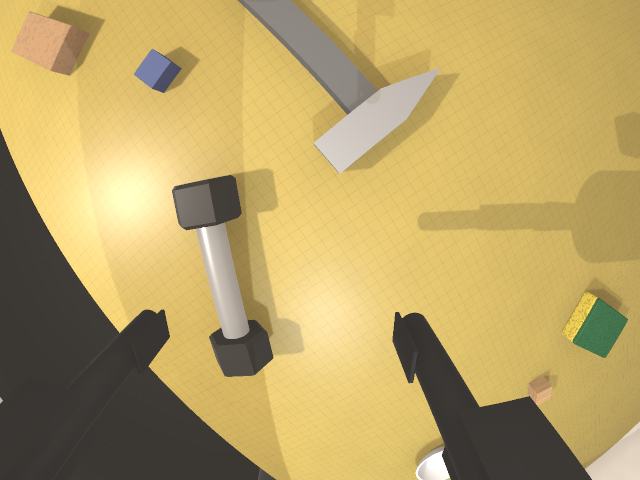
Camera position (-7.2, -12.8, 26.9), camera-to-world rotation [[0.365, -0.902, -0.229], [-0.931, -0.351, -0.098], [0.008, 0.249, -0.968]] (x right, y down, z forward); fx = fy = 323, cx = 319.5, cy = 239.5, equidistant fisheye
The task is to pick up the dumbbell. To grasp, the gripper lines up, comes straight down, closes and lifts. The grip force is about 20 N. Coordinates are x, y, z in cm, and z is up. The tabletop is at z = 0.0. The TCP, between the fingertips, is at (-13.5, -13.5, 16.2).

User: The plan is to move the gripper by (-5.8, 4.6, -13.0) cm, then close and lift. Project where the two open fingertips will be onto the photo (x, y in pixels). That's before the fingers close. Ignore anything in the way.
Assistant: (170, 284) and (273, 286)

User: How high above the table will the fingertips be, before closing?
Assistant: 3.2 cm

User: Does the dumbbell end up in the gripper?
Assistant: No.

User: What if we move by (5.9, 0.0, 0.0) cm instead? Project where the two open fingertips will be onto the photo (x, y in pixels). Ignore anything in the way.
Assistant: (202, 182) and (461, 182)

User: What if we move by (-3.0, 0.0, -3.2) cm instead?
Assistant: (182, 340) and (353, 344)
